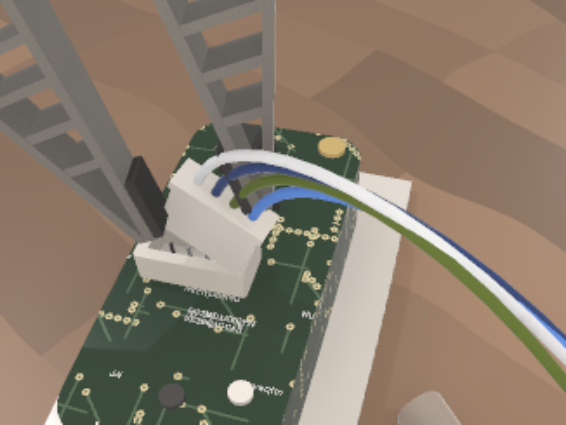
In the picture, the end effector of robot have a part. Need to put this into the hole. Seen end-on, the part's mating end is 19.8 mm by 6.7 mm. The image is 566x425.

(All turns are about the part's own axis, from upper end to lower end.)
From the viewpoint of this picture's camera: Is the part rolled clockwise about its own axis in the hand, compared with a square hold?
yes
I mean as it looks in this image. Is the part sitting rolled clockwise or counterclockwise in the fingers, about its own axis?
clockwise
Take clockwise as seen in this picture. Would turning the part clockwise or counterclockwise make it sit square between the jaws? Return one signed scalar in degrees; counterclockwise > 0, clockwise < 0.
35.0
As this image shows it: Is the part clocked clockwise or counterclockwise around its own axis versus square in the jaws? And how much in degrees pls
clockwise, 35.0 deg
